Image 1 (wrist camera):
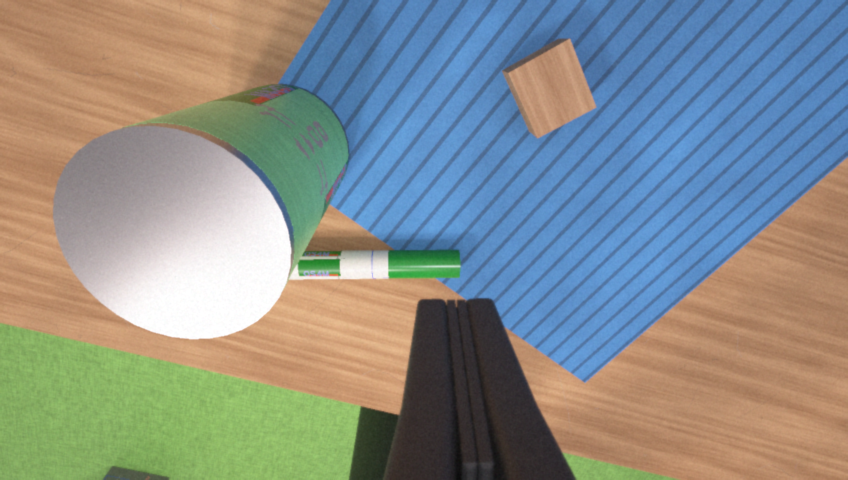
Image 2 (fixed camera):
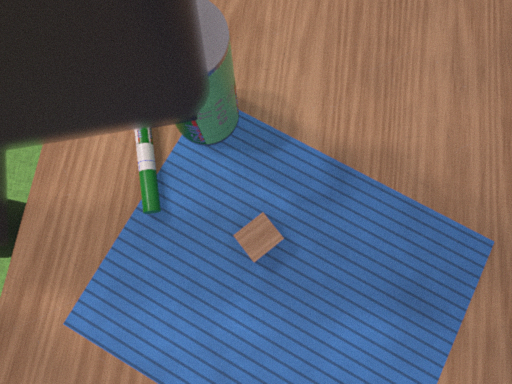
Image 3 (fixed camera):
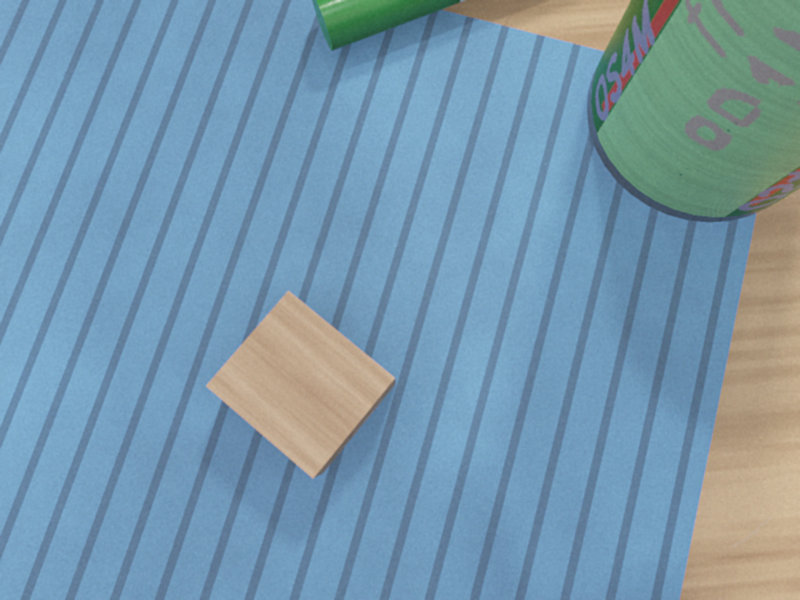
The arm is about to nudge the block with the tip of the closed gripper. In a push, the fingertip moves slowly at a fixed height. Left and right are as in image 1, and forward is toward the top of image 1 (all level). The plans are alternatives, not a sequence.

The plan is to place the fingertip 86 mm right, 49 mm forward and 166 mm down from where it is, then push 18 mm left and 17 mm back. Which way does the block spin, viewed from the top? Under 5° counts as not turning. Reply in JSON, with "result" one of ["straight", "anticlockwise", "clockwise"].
{"result": "clockwise"}

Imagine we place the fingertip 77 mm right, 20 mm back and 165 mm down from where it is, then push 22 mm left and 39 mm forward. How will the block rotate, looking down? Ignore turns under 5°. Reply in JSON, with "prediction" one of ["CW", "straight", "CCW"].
{"prediction": "CW"}

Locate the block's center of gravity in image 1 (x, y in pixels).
(547, 88)

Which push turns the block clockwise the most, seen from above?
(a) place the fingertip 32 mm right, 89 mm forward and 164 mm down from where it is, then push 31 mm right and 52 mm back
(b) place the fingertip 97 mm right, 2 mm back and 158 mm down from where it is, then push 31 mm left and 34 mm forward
(a)

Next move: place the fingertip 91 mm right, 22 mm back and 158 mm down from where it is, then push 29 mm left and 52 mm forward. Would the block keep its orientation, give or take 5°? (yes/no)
no

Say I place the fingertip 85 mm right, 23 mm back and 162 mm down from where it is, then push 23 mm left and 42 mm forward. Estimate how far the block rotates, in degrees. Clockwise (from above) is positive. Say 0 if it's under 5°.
0

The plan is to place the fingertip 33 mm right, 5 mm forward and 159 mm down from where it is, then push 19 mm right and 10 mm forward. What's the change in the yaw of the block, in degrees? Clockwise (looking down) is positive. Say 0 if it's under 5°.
-22

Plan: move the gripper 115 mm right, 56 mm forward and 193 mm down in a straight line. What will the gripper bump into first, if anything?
The table

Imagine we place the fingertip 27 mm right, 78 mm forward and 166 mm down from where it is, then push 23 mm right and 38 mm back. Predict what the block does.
It slides along with almost no turn.
